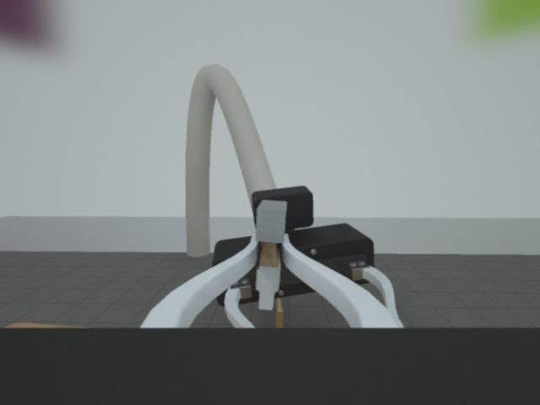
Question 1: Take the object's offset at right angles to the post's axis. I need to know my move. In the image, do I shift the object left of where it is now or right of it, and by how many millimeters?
Right of it, 7.2 mm

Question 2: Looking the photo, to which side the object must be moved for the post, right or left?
Right

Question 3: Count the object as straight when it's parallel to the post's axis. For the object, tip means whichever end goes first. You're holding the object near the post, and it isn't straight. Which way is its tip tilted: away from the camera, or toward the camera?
away

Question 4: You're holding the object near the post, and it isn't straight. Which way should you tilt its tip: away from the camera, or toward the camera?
toward

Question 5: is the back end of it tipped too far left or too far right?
right

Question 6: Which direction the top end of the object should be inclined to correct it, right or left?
It should be inclined to the left.

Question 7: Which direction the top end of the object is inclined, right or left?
It is inclined to the right.
